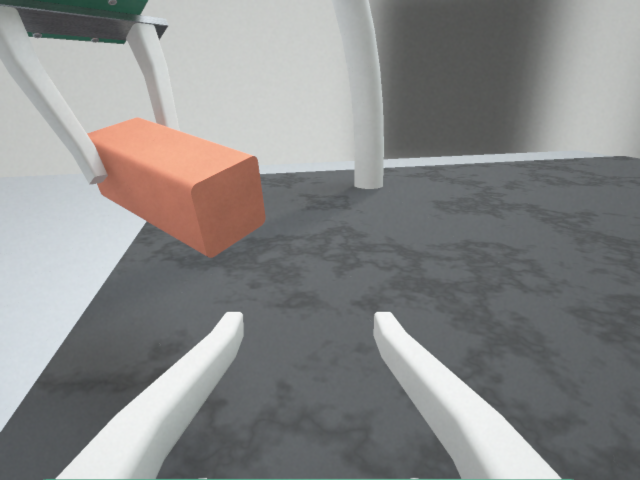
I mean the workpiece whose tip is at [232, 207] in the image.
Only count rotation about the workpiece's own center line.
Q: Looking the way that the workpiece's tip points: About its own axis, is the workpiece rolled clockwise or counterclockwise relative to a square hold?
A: Clockwise

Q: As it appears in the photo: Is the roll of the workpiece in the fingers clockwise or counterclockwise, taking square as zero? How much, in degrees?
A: 13 degrees counterclockwise
